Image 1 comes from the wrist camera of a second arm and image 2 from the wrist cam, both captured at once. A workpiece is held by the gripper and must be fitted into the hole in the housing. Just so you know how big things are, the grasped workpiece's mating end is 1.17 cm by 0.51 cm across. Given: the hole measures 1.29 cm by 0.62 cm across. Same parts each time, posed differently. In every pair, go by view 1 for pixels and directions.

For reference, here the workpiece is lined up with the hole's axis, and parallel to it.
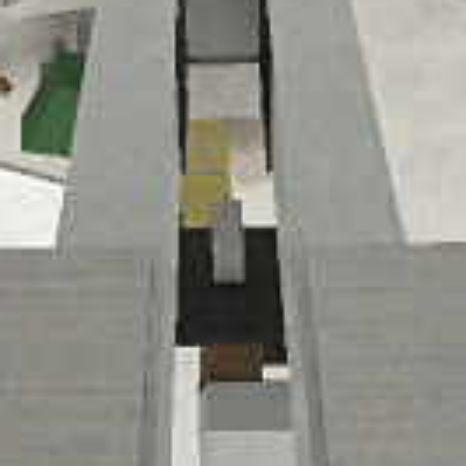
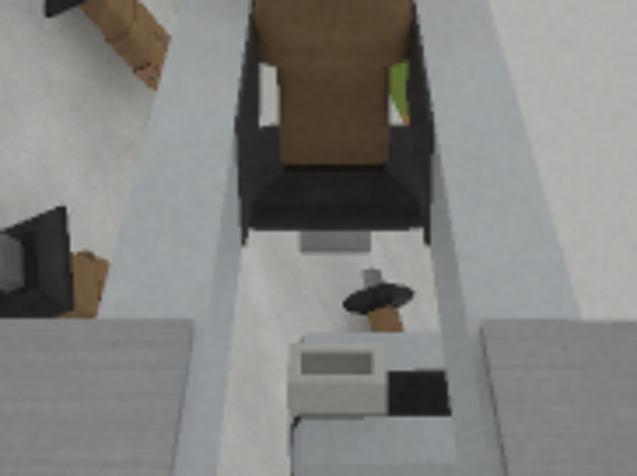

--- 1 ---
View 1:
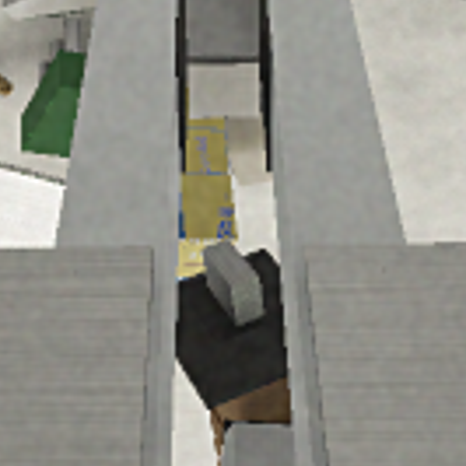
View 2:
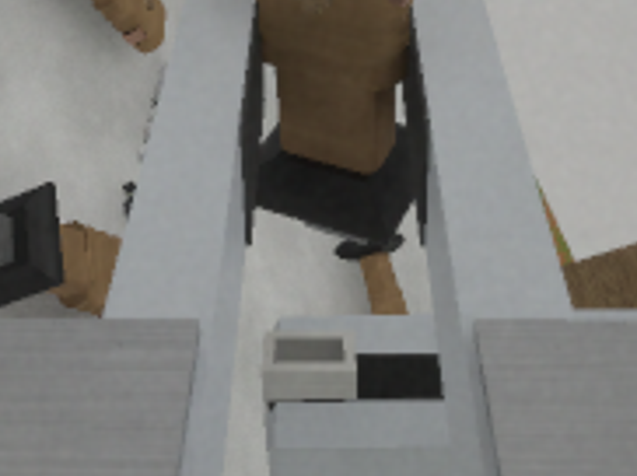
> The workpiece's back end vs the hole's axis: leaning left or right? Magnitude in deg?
right, 6°

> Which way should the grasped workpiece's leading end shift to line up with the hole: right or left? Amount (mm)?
left, 0.2 mm

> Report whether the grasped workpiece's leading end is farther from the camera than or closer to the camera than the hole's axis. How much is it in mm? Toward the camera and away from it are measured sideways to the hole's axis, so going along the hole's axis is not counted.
closer, 6.3 mm

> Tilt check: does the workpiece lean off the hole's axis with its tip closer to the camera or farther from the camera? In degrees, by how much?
closer, 1°

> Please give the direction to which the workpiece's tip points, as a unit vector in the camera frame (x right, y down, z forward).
[-0.16, -0.87, -0.47]

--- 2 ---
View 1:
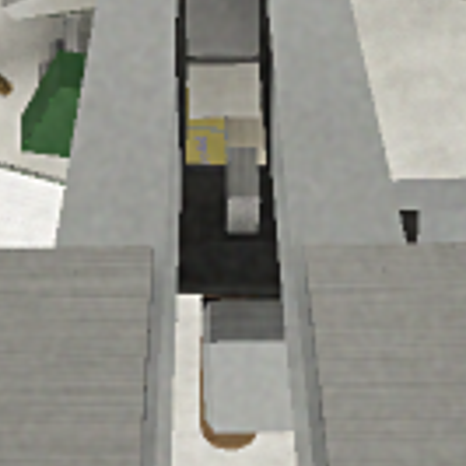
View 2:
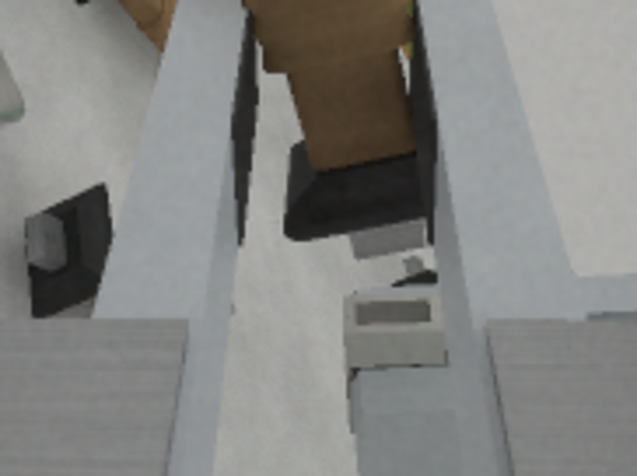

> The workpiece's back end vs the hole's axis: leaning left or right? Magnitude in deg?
left, 3°

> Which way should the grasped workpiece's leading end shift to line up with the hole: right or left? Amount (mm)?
left, 2.8 mm

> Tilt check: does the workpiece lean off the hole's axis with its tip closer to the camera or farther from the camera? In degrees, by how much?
closer, 10°

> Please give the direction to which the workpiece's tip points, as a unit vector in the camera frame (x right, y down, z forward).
[-0.01, -0.78, -0.62]
